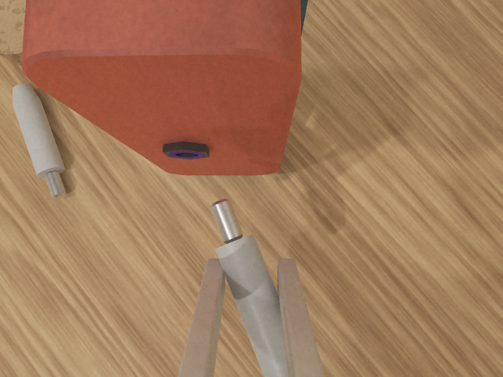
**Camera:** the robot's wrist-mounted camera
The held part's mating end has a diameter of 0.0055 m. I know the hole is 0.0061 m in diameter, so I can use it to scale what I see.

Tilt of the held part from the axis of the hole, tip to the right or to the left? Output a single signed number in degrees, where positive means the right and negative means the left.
-22
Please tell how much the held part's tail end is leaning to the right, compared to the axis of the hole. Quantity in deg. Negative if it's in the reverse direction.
+22
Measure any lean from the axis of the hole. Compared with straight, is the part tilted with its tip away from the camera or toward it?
It's tilted with its tip away from the camera.
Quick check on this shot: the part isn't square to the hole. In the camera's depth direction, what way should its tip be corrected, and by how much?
Toward the camera, 4°
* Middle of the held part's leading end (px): x=218, y=201
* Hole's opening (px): x=186, y=154
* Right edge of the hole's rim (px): x=198, y=155
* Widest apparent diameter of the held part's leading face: 15 px
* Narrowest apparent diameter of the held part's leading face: 2 px
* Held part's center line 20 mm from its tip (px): x=247, y=274
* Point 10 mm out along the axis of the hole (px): x=186, y=191
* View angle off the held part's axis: 83°
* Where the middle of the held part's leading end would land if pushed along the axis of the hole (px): x=219, y=152
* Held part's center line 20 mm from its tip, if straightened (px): x=217, y=280
